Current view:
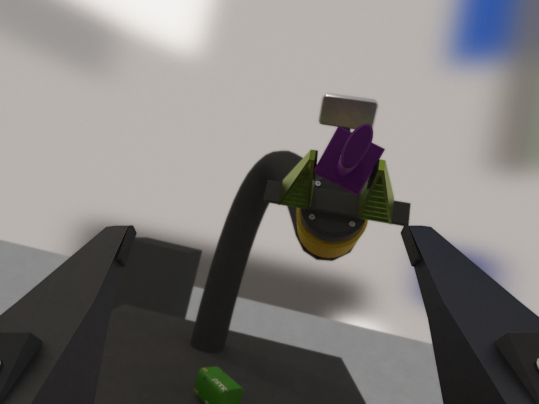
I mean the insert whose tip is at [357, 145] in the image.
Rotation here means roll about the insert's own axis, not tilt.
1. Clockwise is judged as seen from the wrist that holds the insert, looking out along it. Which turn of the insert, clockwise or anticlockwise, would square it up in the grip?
Clockwise
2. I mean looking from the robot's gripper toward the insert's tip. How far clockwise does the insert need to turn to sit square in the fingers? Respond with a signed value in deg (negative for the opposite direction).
19.2
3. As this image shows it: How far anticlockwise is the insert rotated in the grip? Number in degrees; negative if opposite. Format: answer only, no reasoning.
-19.2
